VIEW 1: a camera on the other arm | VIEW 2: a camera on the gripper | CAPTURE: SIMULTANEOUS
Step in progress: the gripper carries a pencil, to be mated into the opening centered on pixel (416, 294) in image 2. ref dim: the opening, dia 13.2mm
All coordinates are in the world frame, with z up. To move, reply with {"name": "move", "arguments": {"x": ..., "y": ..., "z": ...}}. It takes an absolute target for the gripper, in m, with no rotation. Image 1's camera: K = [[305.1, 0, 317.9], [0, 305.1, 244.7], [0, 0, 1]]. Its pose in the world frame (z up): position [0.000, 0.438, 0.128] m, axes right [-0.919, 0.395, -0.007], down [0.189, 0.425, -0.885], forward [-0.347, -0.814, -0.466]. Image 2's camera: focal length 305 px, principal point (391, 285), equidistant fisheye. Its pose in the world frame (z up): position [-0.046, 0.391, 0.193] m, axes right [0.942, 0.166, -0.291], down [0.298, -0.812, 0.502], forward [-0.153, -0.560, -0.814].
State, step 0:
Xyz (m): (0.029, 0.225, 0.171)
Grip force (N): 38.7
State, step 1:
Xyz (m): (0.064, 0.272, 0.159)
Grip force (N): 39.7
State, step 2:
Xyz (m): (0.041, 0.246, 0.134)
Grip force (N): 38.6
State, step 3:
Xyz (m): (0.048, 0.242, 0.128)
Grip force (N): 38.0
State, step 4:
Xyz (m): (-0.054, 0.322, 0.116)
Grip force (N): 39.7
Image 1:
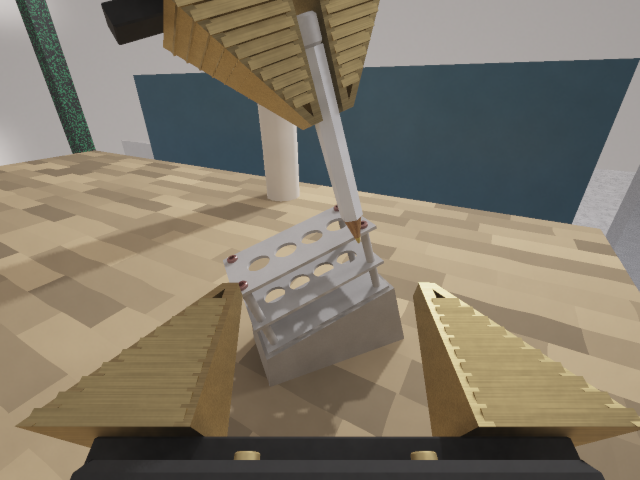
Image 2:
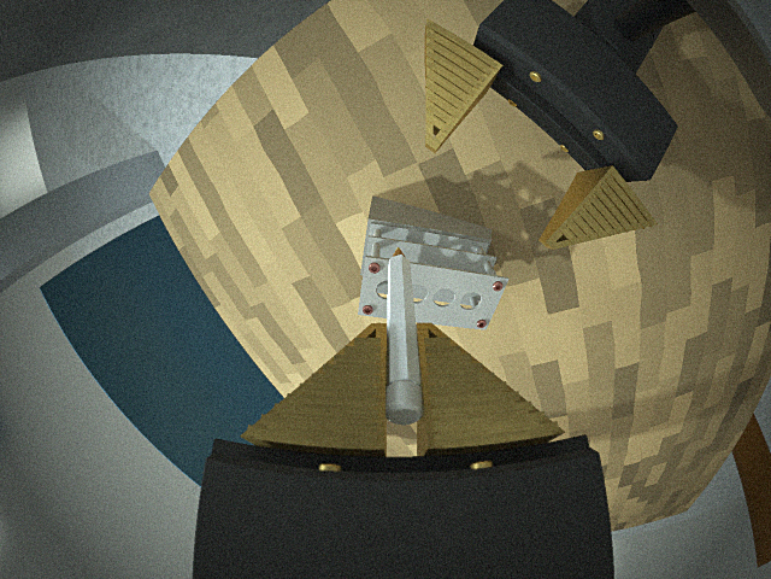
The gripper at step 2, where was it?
(0.041, 0.246, 0.134)

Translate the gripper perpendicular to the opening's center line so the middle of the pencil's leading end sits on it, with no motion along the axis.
{"name": "move", "arguments": {"x": -0.039, "y": 0.294, "z": 0.111}}

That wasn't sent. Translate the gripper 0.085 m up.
{"name": "move", "arguments": {"x": -0.054, "y": 0.322, "z": 0.201}}
